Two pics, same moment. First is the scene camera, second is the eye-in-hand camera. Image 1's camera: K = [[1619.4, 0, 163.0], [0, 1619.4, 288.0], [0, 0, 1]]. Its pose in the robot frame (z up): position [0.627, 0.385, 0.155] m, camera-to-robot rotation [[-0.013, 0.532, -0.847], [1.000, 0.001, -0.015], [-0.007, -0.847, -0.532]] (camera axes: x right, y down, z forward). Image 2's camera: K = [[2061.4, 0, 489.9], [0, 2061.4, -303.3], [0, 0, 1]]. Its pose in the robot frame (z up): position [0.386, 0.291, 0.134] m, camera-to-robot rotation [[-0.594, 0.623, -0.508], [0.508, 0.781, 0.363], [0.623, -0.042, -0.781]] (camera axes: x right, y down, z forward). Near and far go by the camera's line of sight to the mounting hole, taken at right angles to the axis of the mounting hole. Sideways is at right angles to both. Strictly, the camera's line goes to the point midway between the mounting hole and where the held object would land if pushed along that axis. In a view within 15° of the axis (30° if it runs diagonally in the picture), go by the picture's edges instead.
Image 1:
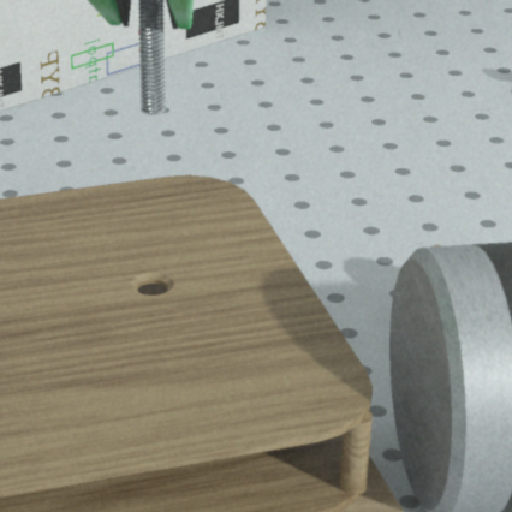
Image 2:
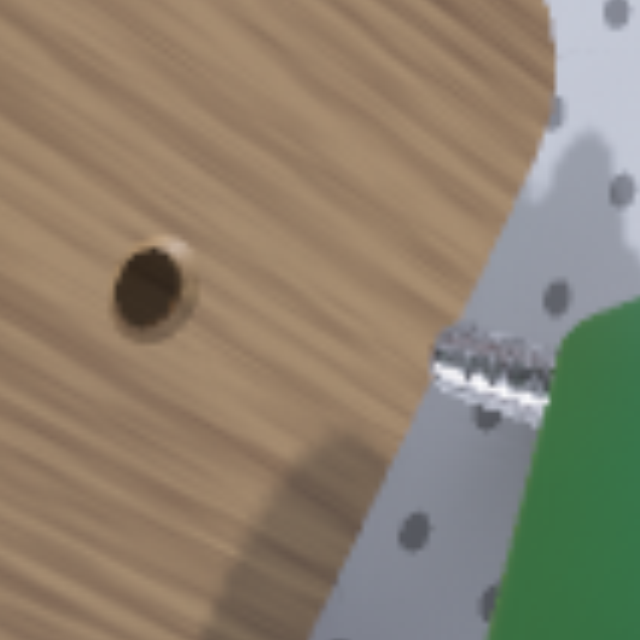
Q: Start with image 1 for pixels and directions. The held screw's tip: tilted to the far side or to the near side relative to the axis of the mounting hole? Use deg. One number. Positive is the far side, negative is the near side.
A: 0
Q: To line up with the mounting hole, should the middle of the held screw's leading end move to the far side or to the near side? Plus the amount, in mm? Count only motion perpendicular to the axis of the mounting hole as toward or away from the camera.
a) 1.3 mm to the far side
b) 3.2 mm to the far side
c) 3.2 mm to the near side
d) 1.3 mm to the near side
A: c
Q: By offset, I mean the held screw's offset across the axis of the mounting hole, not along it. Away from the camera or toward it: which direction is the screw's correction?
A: Toward the camera.
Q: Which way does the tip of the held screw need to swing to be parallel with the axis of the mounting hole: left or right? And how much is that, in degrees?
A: 0°
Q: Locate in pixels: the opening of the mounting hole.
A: [152, 283]
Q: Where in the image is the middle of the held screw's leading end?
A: [152, 110]
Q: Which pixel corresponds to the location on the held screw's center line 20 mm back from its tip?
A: [151, 13]
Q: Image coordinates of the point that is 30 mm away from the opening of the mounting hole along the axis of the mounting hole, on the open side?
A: [150, 153]
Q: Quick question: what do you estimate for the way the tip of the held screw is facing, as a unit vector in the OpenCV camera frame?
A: [0.01, 0.85, 0.53]
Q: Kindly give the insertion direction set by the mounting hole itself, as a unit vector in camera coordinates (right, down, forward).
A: [0.01, 0.85, 0.53]
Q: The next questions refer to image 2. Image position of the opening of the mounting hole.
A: [154, 290]
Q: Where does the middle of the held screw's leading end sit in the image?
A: [455, 356]
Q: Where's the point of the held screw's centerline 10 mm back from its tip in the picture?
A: [546, 387]
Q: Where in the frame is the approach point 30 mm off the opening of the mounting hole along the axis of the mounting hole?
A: [360, 365]
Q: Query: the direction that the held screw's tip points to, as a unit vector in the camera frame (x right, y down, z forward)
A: [-0.62, 0.05, 0.78]
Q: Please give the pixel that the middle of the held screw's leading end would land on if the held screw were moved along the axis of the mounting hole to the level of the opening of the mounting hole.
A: [183, 264]
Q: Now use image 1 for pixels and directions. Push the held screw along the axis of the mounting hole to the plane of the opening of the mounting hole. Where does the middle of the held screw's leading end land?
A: [154, 275]
